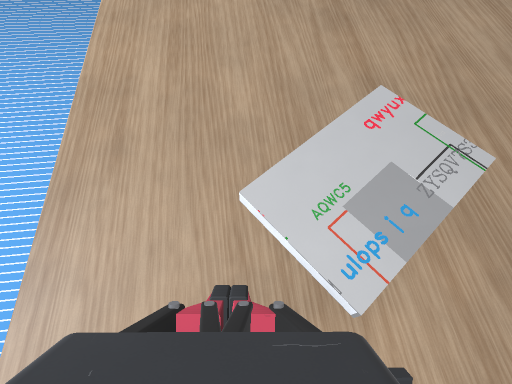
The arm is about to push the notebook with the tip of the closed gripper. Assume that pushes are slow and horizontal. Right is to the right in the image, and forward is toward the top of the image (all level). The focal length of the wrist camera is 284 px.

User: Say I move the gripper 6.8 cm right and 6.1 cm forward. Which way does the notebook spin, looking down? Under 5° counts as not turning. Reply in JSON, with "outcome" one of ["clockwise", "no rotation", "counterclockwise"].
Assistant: {"outcome": "no rotation"}
